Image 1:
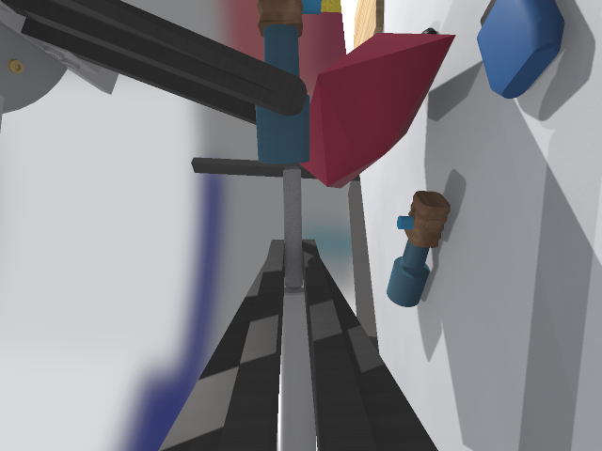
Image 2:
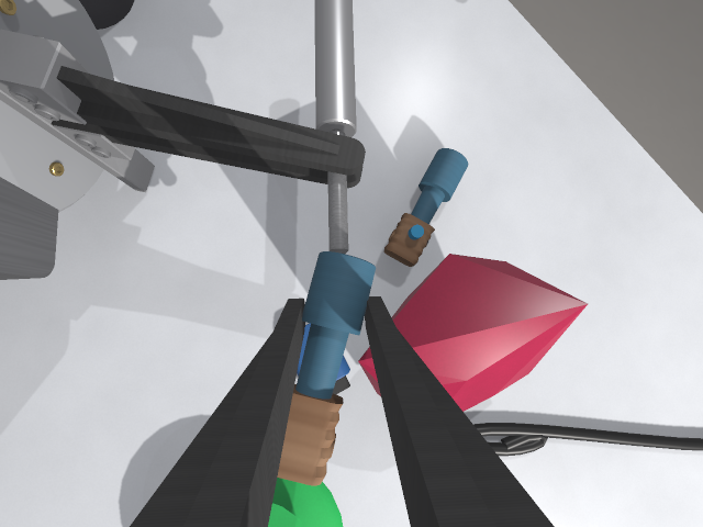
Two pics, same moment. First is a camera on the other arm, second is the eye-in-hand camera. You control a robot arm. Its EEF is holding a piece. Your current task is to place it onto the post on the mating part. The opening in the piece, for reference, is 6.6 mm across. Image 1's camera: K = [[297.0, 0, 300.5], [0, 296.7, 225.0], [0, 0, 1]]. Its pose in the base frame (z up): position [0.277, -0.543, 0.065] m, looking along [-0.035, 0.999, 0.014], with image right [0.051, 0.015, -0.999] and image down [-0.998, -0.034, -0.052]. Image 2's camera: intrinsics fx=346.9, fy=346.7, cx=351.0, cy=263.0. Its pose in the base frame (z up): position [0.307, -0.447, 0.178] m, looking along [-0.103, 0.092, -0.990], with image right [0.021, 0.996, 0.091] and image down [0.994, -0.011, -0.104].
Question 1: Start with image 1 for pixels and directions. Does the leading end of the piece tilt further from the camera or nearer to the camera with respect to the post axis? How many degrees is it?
16° further
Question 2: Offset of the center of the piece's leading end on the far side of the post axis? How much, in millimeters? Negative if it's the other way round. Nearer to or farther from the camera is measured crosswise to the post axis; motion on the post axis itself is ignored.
2.6
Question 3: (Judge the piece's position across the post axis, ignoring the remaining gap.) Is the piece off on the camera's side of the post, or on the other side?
the other side
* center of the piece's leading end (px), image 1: (284, 161)
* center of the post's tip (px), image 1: (291, 167)
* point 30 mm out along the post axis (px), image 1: (290, 77)
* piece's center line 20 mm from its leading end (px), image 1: (282, 99)
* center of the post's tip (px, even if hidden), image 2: (338, 254)
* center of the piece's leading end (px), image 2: (347, 260)
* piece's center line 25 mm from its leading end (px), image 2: (326, 342)
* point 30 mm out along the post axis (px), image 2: (341, 353)
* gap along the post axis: 2.5 mm
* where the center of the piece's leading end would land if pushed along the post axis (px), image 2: (347, 252)
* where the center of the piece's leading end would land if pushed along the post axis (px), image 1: (284, 168)
